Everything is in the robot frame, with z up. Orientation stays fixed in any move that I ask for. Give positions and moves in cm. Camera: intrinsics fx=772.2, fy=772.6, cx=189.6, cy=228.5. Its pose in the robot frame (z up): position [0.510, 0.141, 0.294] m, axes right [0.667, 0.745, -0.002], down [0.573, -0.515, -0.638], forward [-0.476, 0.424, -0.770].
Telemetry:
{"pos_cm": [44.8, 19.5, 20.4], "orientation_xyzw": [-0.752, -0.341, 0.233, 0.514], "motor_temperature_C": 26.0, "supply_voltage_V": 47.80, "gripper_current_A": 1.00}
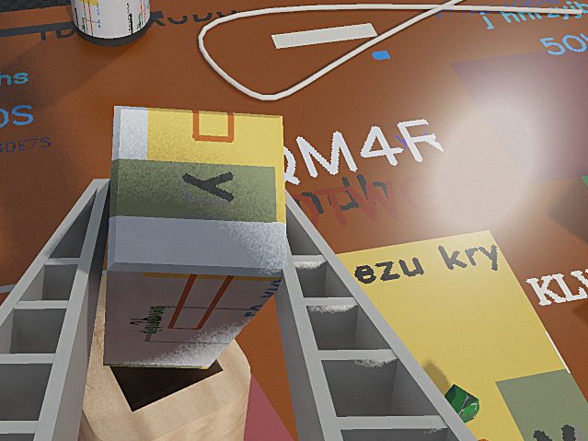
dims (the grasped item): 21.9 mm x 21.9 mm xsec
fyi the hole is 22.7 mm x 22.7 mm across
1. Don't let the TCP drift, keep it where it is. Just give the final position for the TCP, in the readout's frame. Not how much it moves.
[44.8, 19.5, 20.4]
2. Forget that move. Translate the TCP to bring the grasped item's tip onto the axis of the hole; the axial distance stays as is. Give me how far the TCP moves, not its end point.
[-0.1, 0.0, 0.0]
